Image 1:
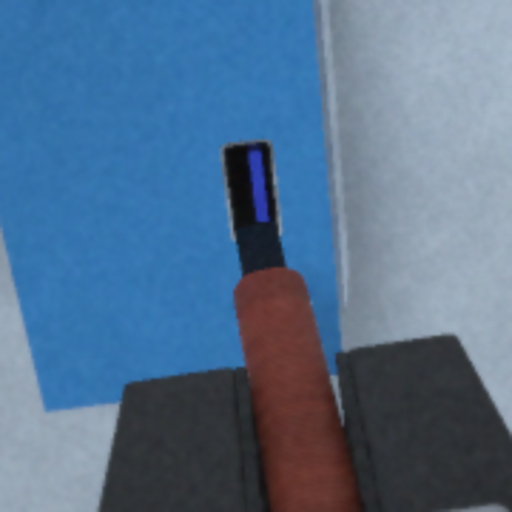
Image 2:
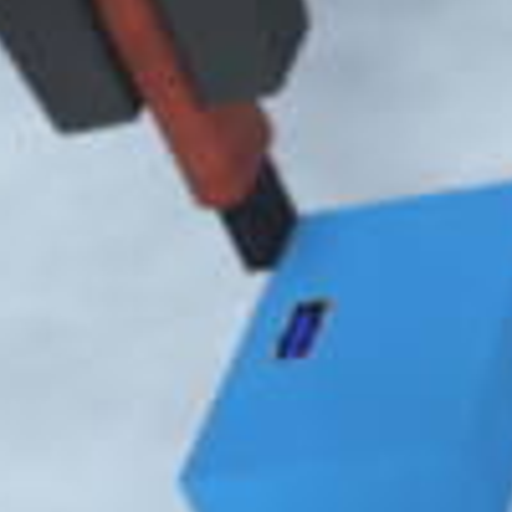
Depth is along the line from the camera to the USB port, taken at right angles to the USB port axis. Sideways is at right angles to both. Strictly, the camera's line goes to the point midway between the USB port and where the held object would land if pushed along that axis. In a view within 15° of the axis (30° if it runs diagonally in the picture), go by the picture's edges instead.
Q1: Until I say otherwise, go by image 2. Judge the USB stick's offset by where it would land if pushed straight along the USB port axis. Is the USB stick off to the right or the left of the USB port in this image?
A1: The right

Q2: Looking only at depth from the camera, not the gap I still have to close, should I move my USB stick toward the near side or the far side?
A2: Toward the near side.

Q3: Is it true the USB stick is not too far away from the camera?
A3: No

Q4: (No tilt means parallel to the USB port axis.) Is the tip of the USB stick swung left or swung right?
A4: It's swung right.

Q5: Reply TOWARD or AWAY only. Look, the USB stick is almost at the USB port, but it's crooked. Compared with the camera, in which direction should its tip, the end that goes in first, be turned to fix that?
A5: AWAY

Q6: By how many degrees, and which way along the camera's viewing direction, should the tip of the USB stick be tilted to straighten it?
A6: 3° away from the camera
